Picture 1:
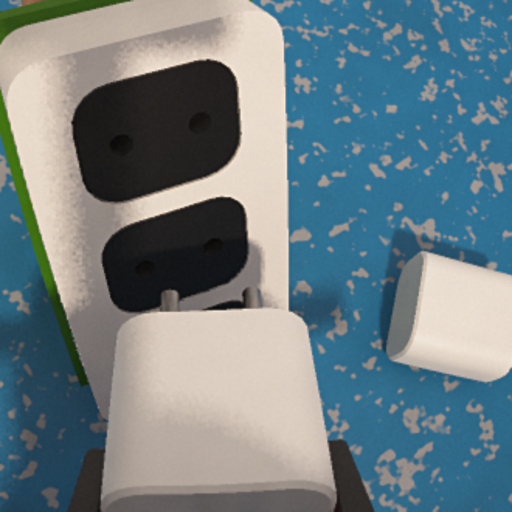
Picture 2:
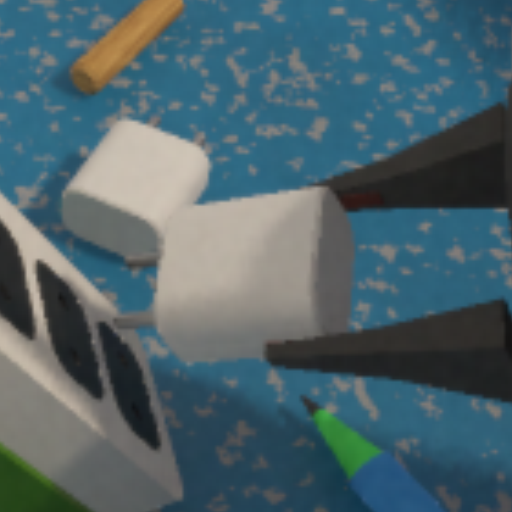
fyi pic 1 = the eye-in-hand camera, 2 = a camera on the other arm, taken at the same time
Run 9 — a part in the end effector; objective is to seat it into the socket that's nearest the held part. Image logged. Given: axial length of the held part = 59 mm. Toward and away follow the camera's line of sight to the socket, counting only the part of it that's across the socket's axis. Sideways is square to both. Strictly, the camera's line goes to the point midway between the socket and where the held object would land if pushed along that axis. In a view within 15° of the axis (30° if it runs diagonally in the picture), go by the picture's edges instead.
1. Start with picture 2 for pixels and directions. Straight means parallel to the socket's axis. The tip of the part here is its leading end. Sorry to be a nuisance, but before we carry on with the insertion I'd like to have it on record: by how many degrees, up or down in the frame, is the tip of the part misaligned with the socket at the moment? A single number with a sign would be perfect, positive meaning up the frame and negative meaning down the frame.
+17°
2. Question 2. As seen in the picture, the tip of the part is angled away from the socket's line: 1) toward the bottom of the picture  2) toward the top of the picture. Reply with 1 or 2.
2
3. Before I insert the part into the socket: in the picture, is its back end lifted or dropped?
Dropped
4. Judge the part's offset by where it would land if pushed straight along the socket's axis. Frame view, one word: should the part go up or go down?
down
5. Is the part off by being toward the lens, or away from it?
Toward the lens, 2.2 mm.
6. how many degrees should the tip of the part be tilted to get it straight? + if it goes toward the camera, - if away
+14°
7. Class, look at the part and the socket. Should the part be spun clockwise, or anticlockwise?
anticlockwise
